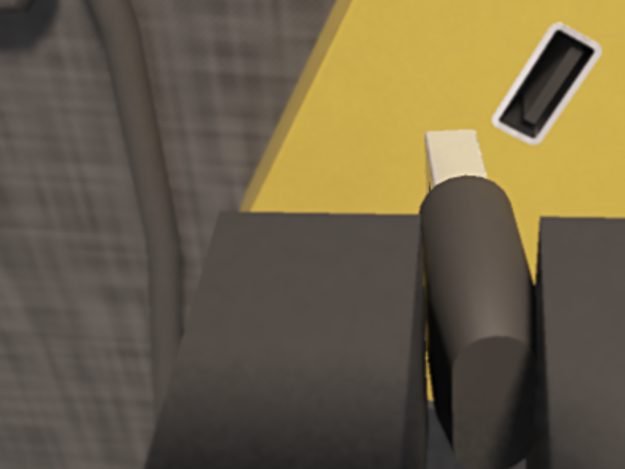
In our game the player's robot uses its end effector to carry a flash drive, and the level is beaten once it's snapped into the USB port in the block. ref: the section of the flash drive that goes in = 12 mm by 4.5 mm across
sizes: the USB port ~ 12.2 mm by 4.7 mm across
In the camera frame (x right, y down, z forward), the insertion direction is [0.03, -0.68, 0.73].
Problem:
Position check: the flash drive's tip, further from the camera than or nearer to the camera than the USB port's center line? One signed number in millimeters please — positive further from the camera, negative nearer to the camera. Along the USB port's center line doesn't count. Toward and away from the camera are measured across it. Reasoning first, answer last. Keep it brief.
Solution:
Leading end at [450, 189], USB port at [545, 86]
Gap along the axis ≈ 18.7 mm
Pushed straight in, it lands at [460, 88]
Its miss has a component of 4.9 px further from the camera
Scale that way ≈ 8.65 px/mm
Offset = 4.9 / 8.65 = 0.6 mm
=> 0.6
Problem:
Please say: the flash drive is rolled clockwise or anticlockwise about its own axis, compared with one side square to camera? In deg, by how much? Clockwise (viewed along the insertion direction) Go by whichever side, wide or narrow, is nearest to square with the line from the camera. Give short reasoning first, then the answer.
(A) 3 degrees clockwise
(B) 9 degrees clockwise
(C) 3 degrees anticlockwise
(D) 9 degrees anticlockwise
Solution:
Across its leading end, its midline runs from [426, 190] to [475, 188]
Square to the camera, that would run from [426, 194] to [474, 184]
So it's rolled about 9° clockwise
=> B
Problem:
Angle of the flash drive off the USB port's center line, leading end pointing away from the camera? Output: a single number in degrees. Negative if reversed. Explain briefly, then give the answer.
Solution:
Leading end at [450, 189]
30 mm back along its center line: [493, 407]
If it were straight, that would be at [426, 434]
The difference has a component of 24.8 px nearer to the camera
At about 9.82 px/mm, that's 24.8 / 9.82 = 2.5 mm
Its rear end leans asin(2.5 / 30) = 5° that way, so its leading end points further from the camera
=> 5
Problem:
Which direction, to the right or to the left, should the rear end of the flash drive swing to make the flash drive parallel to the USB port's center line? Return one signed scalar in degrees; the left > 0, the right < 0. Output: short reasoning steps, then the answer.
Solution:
Leading end at [450, 189]
30 mm back along its center line: [493, 407]
If it were straight, that would be at [426, 434]
The difference has a component of 67.3 px to the right
At about 14.48 px/mm, that's 67.3 / 14.48 = 4.6 mm
Its rear end leans asin(4.6 / 30) = 9° that way, so its leading end points to the left
=> 9
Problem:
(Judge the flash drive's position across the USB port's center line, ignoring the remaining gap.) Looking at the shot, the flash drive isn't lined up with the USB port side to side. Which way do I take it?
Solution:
Right
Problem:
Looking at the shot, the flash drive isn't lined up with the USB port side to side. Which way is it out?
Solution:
Left
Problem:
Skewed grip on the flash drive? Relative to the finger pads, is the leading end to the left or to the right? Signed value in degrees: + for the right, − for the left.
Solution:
-7
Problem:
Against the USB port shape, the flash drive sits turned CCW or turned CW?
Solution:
CCW
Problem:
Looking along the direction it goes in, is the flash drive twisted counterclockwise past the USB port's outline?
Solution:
Yes.
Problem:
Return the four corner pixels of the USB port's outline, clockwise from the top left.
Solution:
[557, 27], [596, 49], [534, 140], [496, 121]
